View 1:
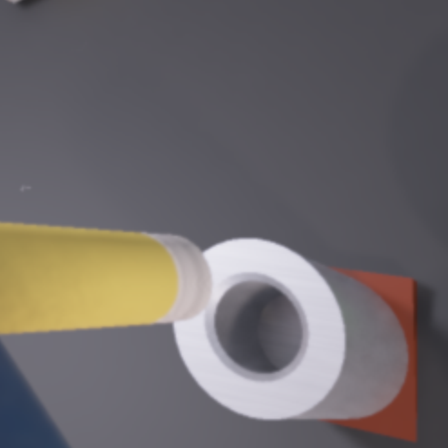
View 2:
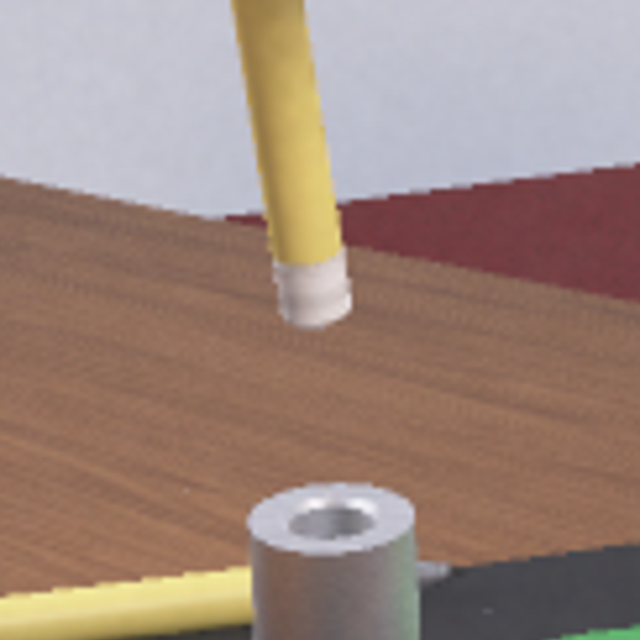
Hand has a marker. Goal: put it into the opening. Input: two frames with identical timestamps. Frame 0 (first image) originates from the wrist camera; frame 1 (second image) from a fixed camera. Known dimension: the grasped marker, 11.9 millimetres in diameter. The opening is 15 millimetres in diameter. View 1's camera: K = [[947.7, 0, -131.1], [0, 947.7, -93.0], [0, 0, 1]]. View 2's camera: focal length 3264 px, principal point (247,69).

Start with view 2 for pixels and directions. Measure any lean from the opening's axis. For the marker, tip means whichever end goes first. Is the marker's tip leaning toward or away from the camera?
It's leaning away from the camera.

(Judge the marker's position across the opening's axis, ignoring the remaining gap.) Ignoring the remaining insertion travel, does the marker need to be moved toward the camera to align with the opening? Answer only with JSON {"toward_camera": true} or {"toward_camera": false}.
{"toward_camera": true}

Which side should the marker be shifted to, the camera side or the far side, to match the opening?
The camera side, 4 mm.

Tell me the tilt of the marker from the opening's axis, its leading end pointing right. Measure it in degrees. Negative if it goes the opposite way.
5

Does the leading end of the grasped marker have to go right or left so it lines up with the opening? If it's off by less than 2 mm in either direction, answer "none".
none

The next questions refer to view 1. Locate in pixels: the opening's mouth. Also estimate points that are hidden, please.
(254,325)

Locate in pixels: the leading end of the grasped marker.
(176,277)

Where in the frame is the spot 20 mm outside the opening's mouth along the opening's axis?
(216,317)

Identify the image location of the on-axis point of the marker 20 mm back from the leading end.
(111,277)

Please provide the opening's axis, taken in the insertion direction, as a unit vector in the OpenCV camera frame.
[0.59, 0.38, 0.71]

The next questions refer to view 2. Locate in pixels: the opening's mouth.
(331,517)

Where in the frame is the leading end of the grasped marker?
(317,314)

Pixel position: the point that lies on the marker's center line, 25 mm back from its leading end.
(296,180)

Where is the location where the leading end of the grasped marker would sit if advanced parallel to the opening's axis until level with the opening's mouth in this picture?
(328,507)

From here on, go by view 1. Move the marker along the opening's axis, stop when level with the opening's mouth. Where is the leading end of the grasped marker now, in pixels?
(249,298)

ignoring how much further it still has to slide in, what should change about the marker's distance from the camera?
make it closer
